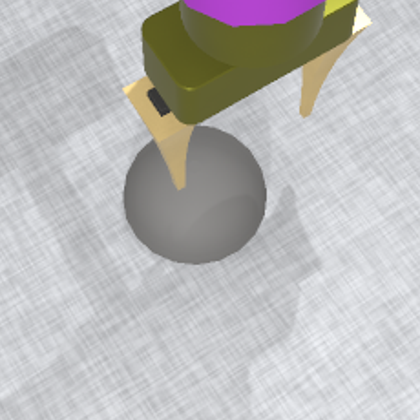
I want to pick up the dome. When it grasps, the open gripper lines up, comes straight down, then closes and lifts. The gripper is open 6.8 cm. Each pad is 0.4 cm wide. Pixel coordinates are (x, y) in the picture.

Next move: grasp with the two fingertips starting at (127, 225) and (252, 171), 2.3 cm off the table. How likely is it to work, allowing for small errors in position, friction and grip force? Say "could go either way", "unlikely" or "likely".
unlikely
